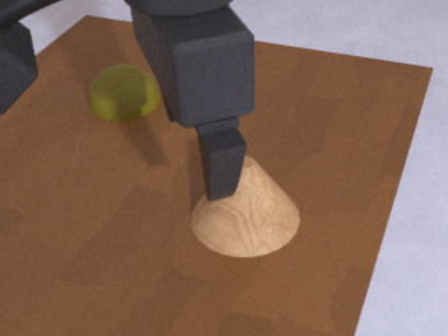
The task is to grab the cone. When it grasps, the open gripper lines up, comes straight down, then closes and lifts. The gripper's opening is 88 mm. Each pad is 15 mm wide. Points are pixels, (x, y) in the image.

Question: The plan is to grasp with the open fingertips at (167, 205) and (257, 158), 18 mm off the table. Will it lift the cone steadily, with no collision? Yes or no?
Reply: No
